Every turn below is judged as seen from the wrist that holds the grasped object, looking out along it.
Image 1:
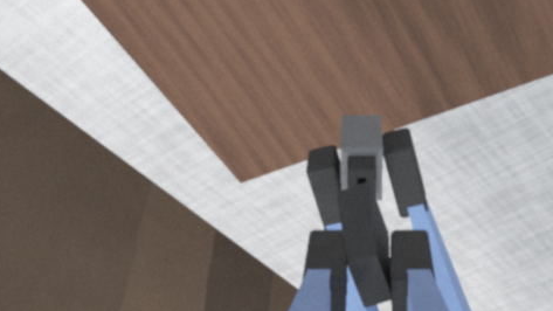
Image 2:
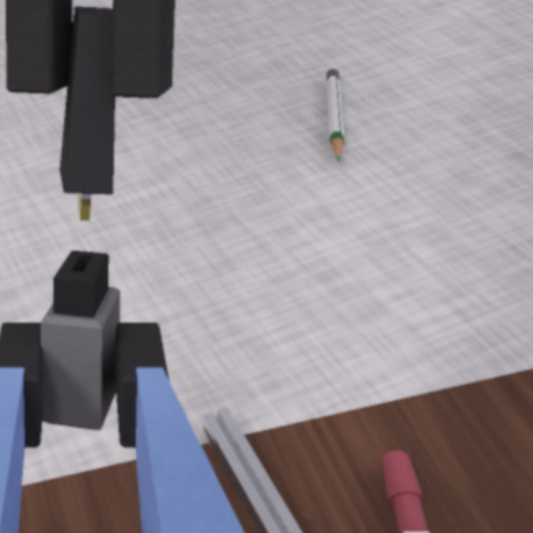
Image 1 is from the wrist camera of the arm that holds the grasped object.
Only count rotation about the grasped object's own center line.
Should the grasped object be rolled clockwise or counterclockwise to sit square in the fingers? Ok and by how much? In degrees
18° clockwise
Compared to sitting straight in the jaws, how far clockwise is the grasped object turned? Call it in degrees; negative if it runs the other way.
-18
